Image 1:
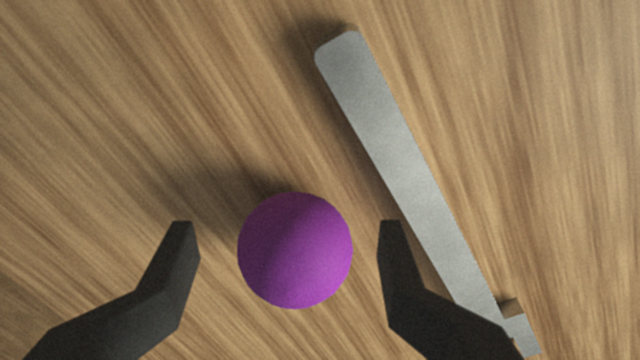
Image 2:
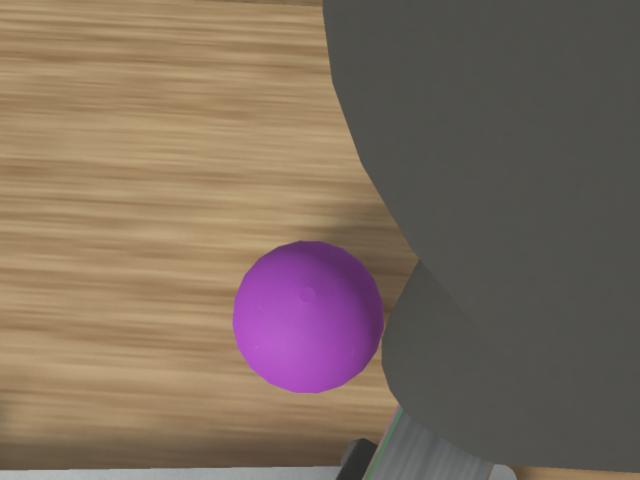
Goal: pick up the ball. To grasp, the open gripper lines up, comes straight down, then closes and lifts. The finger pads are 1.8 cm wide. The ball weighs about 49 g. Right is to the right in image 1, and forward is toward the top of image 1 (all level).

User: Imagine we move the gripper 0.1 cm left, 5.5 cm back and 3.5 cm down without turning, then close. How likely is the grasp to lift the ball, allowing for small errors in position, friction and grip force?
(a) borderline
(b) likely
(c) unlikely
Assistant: b
